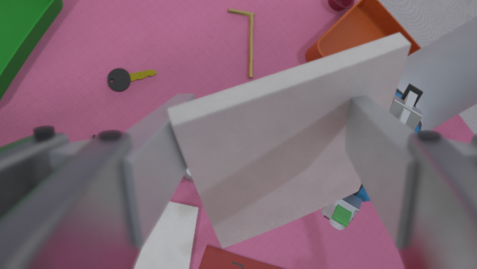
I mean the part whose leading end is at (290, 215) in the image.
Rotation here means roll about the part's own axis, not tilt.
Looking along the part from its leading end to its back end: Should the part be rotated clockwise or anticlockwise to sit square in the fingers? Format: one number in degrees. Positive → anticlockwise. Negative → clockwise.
24
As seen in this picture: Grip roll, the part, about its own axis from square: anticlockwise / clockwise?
Anticlockwise
